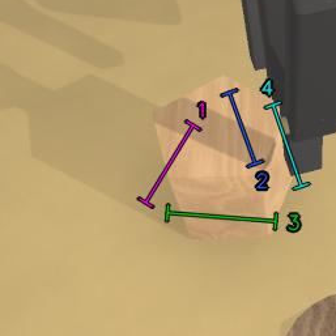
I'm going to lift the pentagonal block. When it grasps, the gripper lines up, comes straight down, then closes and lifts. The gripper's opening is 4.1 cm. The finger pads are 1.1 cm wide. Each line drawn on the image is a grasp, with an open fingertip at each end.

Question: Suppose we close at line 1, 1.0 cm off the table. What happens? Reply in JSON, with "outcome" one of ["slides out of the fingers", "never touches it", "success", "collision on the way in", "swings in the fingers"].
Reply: {"outcome": "slides out of the fingers"}
